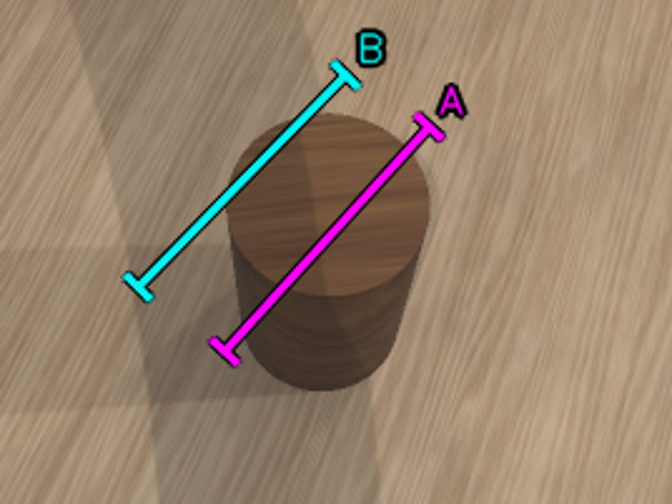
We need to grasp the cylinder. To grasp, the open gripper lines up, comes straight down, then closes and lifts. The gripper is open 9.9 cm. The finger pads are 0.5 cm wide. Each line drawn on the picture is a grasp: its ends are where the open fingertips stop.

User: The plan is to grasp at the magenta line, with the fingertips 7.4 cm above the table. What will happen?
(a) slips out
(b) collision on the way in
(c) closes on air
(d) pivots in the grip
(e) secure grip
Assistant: e
